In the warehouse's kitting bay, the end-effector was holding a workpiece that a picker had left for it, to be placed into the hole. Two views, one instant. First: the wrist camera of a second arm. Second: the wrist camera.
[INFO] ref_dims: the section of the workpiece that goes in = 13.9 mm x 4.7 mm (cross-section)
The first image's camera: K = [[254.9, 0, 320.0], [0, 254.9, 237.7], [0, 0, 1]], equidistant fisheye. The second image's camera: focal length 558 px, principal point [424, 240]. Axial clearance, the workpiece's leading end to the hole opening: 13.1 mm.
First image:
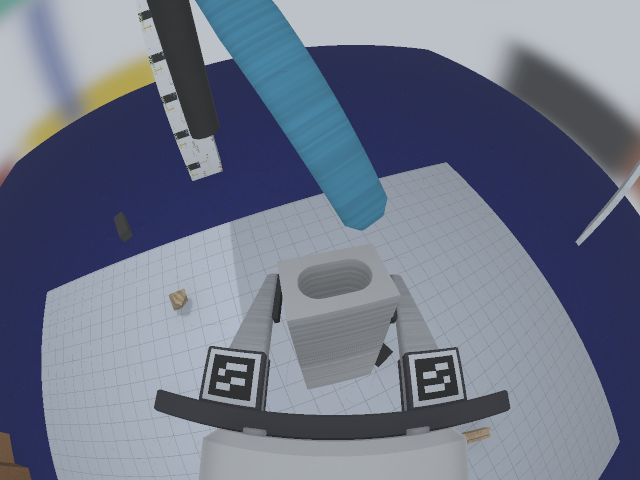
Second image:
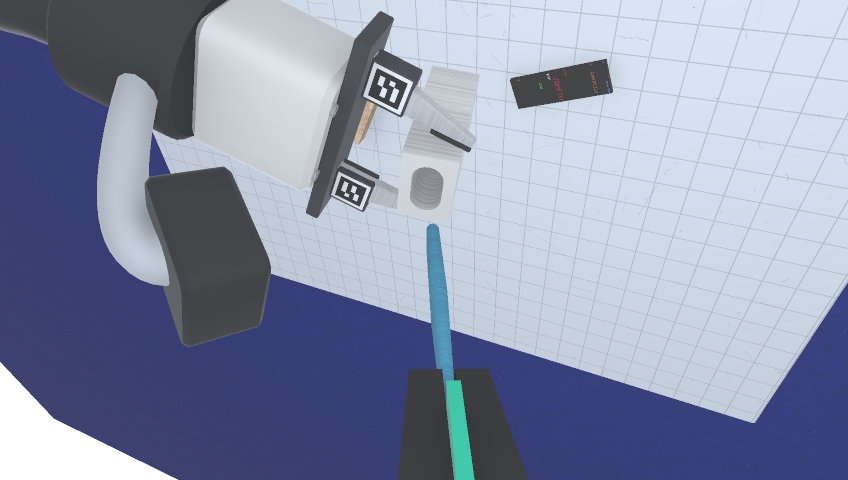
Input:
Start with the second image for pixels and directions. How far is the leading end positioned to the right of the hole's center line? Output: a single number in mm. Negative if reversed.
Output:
+7

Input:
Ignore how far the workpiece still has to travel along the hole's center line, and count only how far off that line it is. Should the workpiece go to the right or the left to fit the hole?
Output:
It should go to the left.

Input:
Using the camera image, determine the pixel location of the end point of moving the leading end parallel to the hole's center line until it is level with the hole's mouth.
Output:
[438, 214]

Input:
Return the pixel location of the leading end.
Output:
[432, 237]

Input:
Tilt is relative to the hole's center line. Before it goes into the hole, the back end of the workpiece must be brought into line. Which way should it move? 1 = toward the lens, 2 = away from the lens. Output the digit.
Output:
2

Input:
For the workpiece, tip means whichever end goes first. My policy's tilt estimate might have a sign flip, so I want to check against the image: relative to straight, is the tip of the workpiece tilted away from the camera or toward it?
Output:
The tip is tilted away from the camera.

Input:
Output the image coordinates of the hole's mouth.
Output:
[426, 189]

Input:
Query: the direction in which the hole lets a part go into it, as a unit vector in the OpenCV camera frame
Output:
[0.18, -0.70, 0.69]

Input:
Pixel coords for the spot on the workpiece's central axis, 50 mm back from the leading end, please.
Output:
[437, 294]

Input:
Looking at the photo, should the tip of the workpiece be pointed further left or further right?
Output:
It should be pointed further right.

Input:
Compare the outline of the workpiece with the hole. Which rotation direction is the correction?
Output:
Clockwise

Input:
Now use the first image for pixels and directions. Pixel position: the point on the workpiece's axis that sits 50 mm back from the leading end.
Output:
[267, 49]

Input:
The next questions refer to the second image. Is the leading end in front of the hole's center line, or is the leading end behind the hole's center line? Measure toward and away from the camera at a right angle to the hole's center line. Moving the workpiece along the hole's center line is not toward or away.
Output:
Behind

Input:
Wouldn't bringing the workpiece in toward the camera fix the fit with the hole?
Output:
Yes

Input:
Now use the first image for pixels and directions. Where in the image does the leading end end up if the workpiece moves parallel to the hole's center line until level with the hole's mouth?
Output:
[367, 255]

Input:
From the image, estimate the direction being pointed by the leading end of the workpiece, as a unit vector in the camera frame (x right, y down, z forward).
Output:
[0.49, 0.68, 0.54]

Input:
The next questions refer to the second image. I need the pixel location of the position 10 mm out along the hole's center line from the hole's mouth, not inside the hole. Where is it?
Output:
[421, 206]

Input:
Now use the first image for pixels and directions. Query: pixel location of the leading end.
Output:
[371, 221]

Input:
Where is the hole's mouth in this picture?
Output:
[335, 277]

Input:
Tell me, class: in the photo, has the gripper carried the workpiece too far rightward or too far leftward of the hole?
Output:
It has carried it too far rightward.

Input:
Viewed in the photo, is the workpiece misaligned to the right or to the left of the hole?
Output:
Right
